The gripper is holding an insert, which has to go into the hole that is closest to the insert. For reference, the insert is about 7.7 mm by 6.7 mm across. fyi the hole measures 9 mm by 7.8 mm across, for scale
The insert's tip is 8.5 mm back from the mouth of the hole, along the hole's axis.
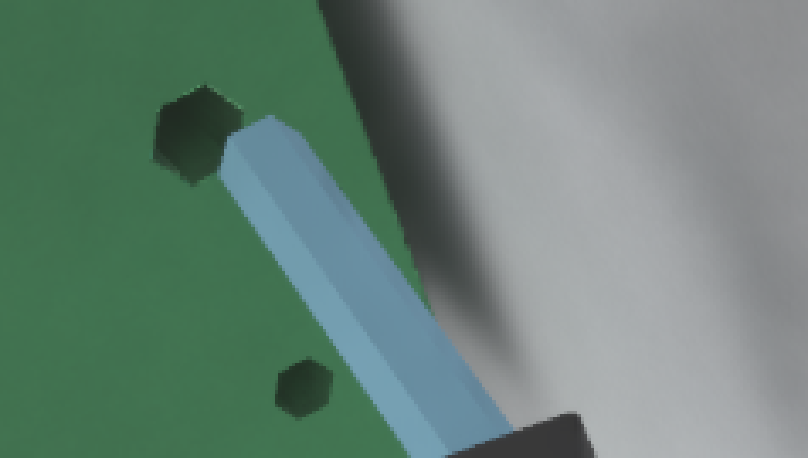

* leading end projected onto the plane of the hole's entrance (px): (223, 119)
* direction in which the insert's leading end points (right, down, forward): [-0.43, -0.68, 0.59]
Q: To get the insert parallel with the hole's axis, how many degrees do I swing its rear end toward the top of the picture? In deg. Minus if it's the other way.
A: 18
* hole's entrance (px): (199, 135)
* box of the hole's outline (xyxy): [154, 88, 244, 182]
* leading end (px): (257, 151)
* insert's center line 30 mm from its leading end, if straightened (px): (394, 279)
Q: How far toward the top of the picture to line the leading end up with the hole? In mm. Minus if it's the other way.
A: -1
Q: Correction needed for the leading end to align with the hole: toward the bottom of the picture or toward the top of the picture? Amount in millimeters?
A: down, 1 mm
